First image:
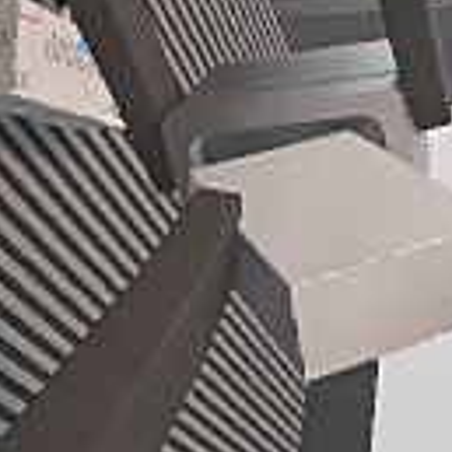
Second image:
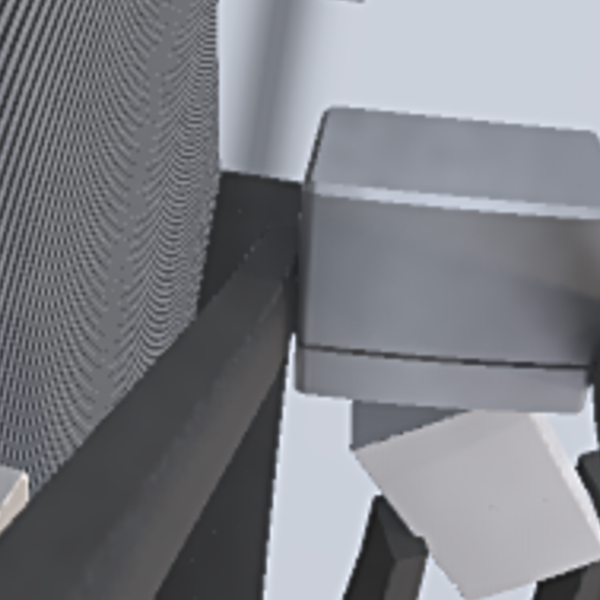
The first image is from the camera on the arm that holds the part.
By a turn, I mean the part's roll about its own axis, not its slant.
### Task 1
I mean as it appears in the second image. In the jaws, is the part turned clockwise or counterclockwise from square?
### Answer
Clockwise
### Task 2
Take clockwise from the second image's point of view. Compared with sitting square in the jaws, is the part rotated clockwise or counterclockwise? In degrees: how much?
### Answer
Clockwise, 17.4 degrees
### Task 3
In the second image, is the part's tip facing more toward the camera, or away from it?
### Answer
Toward
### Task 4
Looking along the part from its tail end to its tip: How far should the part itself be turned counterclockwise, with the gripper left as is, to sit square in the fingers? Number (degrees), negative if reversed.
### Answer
-17.4
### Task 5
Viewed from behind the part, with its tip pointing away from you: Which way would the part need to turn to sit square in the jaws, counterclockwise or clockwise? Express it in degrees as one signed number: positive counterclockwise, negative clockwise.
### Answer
-17.4
